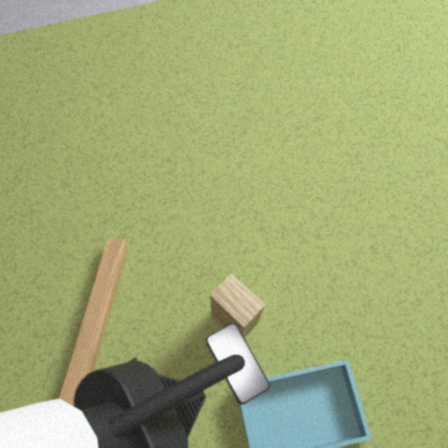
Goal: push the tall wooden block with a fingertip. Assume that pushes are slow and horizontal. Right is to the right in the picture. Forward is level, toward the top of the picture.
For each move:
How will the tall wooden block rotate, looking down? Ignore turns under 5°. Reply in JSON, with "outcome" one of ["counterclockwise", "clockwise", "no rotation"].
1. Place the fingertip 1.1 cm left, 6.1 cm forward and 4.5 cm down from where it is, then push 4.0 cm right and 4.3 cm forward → {"outcome": "clockwise"}
